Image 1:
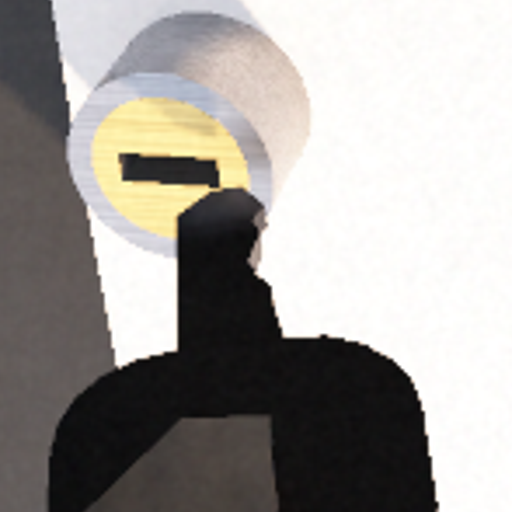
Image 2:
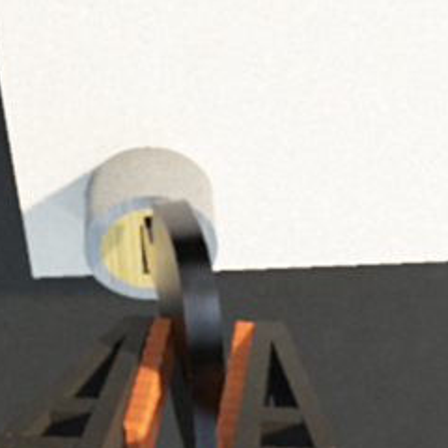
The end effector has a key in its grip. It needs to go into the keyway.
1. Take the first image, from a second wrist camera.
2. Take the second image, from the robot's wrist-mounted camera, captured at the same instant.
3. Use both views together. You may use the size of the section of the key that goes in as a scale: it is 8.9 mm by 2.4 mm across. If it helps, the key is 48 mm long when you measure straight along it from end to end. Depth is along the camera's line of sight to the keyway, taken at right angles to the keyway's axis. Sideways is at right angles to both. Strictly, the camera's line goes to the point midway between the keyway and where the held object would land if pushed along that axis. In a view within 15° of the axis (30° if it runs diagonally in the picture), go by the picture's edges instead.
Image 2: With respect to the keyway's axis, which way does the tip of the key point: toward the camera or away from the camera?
Away
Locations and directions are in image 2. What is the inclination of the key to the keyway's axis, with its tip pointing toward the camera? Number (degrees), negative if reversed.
-19
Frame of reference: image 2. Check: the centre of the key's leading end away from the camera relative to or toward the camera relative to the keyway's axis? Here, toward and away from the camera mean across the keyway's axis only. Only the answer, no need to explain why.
Toward
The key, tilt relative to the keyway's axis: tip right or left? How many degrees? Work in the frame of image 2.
6 deg left
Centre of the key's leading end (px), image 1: [228, 199]
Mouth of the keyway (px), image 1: [169, 169]
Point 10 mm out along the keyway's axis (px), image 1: [130, 230]
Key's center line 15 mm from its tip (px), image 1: [232, 315]
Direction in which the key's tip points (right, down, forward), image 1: [-0.10, -0.75, 0.66]
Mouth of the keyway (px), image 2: [151, 249]
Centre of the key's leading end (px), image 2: [151, 229]
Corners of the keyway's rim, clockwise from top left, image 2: [139, 224], [161, 223], [163, 273], [143, 274]
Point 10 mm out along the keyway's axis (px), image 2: [153, 295]
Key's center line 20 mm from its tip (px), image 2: [171, 285]
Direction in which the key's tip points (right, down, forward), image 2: [-0.26, -0.42, 0.87]
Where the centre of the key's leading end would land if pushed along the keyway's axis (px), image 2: [150, 212]
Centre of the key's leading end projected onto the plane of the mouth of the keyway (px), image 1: [241, 176]
